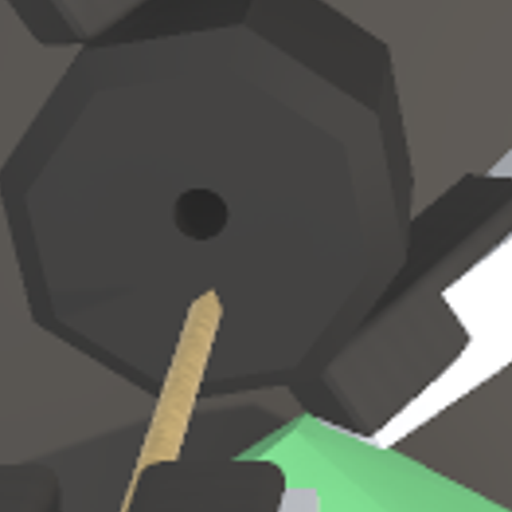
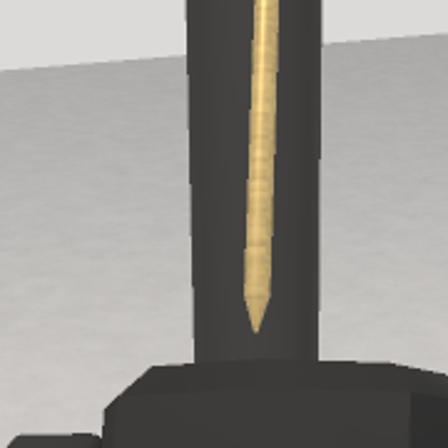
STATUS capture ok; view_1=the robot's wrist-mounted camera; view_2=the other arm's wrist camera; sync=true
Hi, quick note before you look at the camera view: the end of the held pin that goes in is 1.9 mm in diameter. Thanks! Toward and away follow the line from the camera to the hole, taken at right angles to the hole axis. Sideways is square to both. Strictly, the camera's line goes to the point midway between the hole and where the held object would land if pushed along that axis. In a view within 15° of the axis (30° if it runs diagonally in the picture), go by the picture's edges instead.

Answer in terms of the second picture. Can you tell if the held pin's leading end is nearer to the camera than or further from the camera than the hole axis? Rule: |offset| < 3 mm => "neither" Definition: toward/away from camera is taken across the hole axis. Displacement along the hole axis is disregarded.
neither
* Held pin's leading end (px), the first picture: (212, 291)
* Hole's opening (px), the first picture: (200, 214)
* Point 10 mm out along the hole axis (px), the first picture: (178, 275)
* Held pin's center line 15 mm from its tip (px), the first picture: (176, 402)
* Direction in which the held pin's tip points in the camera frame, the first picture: [-0.02, -0.31, 0.95]
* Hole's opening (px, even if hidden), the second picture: (303, 375)
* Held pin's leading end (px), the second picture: (255, 332)
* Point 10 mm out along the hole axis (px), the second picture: (307, 244)
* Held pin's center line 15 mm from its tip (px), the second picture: (262, 144)
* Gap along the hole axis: 3.4 mm
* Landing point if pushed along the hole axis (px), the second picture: (254, 377)
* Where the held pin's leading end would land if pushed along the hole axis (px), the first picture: (218, 270)

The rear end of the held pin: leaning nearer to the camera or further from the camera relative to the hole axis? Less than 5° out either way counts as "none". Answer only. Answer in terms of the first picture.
none

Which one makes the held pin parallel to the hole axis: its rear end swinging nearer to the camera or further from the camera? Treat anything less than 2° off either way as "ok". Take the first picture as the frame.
ok
